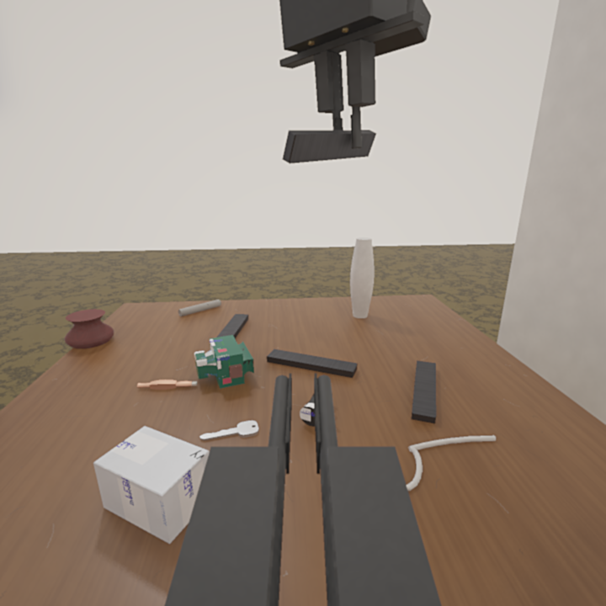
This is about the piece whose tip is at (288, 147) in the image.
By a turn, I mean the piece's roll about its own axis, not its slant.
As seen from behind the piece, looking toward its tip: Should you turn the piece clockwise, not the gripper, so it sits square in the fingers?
Yes
